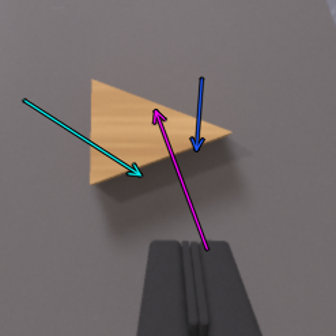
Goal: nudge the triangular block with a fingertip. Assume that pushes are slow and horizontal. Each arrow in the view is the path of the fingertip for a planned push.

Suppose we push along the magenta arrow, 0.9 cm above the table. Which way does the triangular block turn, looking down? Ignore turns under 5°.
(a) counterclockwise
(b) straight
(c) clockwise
a

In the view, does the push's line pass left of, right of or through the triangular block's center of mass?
Right of it

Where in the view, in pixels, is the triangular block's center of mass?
[138, 133]

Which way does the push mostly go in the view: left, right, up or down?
up
